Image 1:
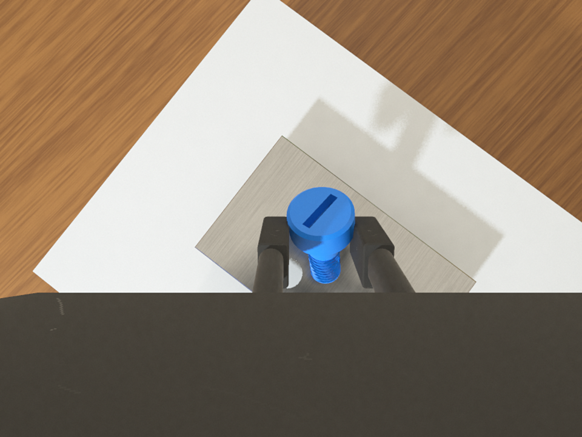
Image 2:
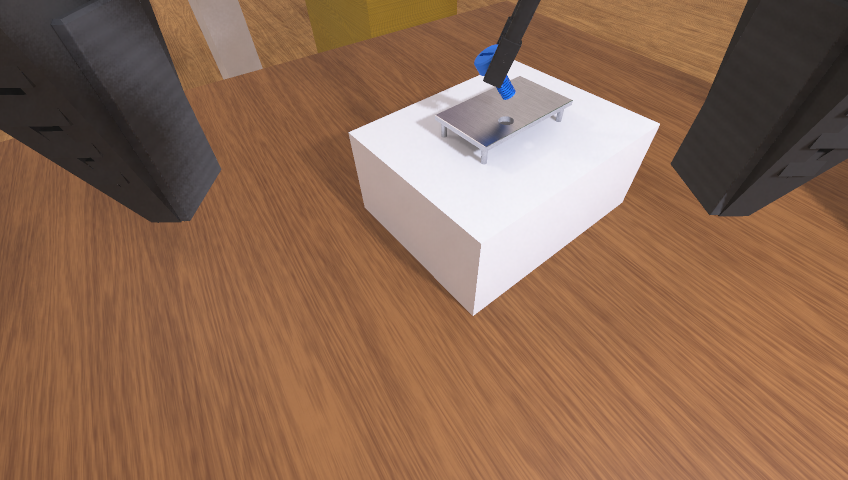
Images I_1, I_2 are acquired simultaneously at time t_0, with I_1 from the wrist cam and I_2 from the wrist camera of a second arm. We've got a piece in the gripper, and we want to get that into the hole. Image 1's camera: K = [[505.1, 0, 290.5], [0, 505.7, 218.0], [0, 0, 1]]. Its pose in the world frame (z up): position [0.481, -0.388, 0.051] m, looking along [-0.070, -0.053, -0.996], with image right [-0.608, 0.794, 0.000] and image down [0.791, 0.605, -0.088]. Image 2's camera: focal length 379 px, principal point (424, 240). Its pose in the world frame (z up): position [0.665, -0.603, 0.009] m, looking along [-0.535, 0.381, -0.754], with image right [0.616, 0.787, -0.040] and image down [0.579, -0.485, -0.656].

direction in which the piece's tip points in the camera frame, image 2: [0.57, 0.57, 0.60]
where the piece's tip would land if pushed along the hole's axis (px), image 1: (323, 270)
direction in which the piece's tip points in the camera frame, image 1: [0.10, 0.60, 0.79]
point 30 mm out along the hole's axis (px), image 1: (286, 274)
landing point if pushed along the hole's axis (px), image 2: (506, 110)
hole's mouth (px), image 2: (506, 120)
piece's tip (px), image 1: (325, 270)

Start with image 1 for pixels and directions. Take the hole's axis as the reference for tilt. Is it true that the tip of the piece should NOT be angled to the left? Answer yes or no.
no

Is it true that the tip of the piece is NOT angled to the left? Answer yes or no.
yes
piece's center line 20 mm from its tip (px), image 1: (323, 242)

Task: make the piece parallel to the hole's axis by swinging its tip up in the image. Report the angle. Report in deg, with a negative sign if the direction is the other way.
31.8

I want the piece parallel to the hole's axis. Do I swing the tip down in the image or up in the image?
up
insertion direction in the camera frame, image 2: [0.04, 0.66, 0.75]
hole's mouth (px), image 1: (287, 273)
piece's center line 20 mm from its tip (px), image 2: (497, 74)
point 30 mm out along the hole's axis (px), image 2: (511, 84)
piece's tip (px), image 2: (509, 95)
